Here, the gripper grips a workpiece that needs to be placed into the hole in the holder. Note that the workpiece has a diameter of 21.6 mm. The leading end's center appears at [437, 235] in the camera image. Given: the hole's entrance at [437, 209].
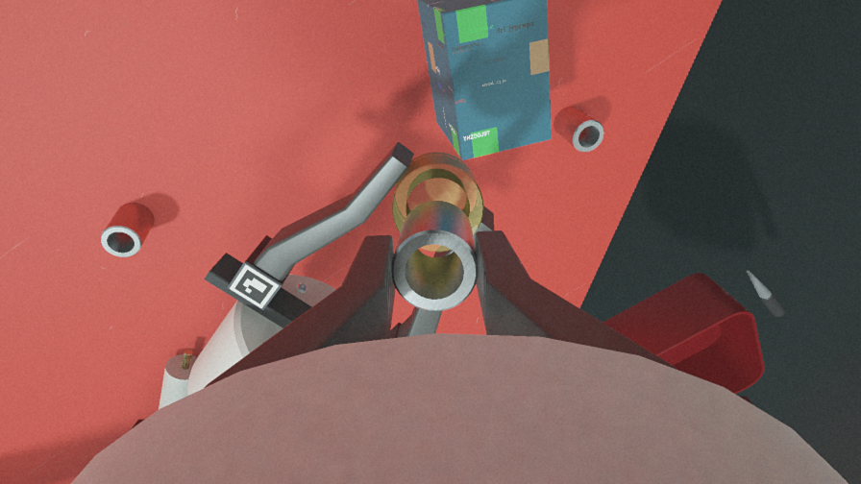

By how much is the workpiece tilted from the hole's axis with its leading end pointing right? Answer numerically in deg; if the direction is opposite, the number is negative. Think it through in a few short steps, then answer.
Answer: Leading end at [437, 235]
30 mm back along its center line: [434, 270]
If it were straight, that would be at [440, 274]
The difference has a component of 5.4 px left
At about 4.03 px/mm, that's 5.4 / 4.03 = 1.3 mm
Its rear end leans asin(1.3 / 30) = 2° that way, so its leading end points right
Final answer: 2
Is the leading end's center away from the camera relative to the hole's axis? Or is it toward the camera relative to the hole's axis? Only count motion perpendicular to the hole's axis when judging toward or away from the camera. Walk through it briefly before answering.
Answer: Leading end at [437, 235], hole at [437, 209]
Gap along the axis ≈ 20.7 mm
Pushed straight in, it lands at [435, 215]
Its miss has a component of 5.5 px away from the camera
Scale that way ≈ 2.81 px/mm
Offset = 5.5 / 2.81 = 2.0 mm
Final answer: away
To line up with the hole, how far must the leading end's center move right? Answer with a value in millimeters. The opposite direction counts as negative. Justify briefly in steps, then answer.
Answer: Leading end at [437, 235], hole at [437, 209]
Gap along the axis ≈ 20.7 mm
Pushed straight in, it lands at [435, 215]
Its miss has a component of 3.2 px left
Scale that way ≈ 2.93 px/mm
Offset = 3.2 / 2.93 = 1.1 mm
Final answer: 1.1
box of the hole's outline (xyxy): [405, 177, 470, 239]
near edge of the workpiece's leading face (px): [433, 200]
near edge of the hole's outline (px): [435, 178]
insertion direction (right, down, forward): [-0.02, -0.34, 0.94]
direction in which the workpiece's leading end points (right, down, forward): [0.03, -0.31, 0.95]
